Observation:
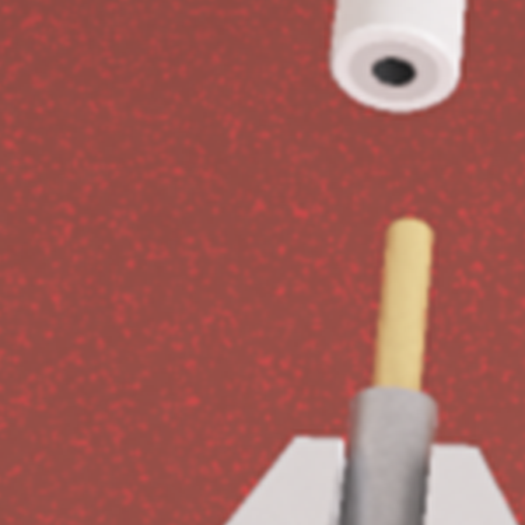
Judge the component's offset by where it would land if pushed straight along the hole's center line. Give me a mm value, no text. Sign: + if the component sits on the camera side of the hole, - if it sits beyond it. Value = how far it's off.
-4.2
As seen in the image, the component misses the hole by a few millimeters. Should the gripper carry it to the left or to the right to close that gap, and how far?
To the left, 2.8 mm
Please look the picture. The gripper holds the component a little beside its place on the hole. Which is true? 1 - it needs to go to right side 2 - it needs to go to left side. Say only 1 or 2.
2
